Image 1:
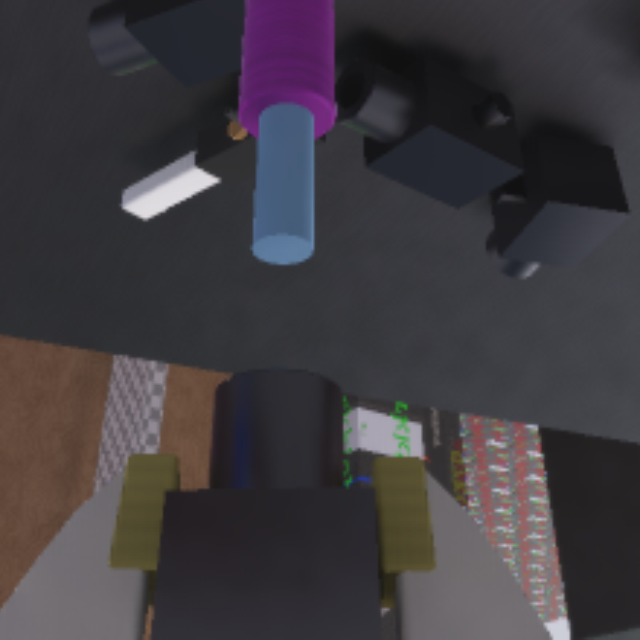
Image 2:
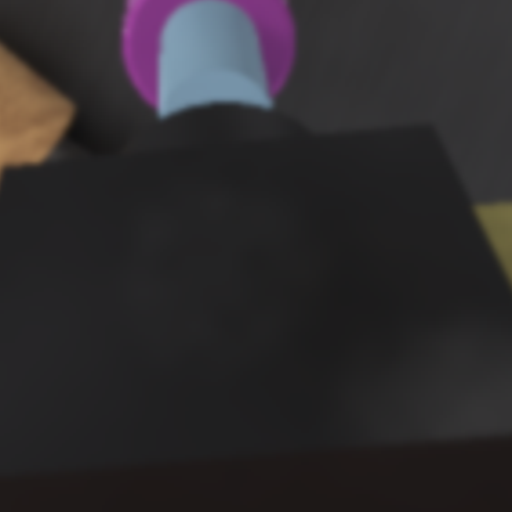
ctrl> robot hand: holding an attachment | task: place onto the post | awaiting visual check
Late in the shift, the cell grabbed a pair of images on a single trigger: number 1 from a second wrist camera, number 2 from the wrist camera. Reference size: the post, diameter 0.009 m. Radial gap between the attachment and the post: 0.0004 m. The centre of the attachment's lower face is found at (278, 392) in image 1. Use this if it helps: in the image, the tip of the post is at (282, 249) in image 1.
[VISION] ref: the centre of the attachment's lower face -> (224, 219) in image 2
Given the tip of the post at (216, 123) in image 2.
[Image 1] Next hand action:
It's lined up and straight, so push it straight on.
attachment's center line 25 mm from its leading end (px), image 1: (272, 624)
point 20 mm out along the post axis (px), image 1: (278, 391)
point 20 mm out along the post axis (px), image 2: (224, 219)
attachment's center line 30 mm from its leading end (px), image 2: (243, 458)
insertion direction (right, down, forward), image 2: [0.02, -0.37, 0.93]
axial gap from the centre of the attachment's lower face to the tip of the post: 20 mm
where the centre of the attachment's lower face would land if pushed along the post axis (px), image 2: (216, 123)
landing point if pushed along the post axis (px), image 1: (282, 249)
